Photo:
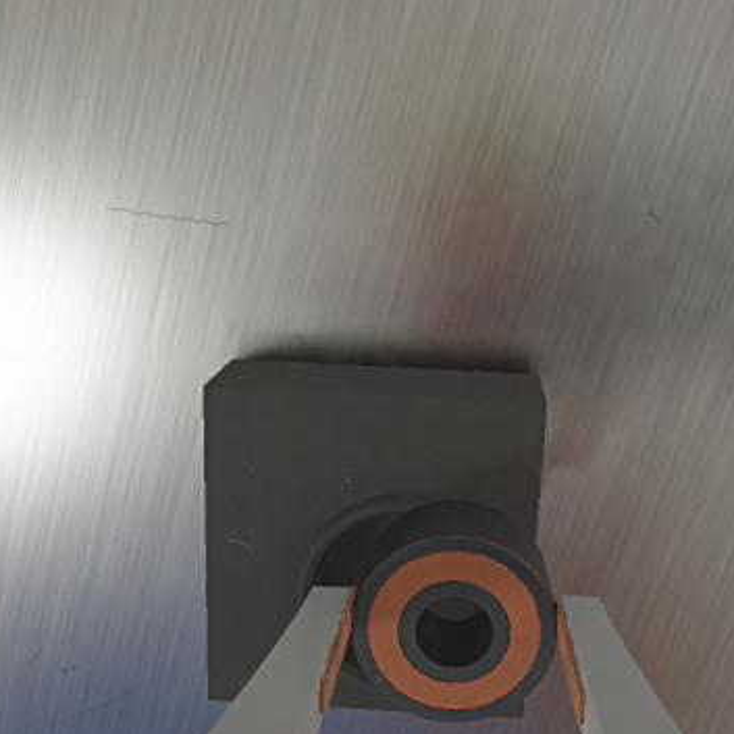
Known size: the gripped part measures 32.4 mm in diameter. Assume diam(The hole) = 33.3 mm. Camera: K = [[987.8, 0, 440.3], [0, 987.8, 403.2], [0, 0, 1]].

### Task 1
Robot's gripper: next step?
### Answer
Shift the gripped part 10 mm left and 8 mm away from the camera. Then push it straight in.
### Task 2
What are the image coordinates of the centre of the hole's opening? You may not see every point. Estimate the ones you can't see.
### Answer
[399, 602]
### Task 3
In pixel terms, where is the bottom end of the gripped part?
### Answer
[455, 588]
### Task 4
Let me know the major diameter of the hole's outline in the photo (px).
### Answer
182 px
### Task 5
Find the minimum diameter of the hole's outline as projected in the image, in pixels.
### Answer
164 px
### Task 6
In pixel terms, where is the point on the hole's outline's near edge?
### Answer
[407, 517]
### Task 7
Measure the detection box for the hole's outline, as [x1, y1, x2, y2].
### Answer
[309, 517, 490, 682]
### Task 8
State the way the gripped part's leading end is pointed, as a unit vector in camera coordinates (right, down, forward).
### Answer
[0.02, -0.25, 0.97]
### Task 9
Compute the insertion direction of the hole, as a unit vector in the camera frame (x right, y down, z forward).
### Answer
[0.03, -0.26, 0.97]
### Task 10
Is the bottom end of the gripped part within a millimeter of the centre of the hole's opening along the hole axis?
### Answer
No
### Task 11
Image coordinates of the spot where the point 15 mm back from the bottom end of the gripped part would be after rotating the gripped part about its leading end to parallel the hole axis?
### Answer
[453, 629]
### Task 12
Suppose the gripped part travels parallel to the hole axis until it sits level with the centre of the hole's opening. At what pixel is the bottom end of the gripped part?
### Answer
[455, 568]
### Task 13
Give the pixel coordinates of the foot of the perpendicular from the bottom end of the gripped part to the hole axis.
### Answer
[396, 623]
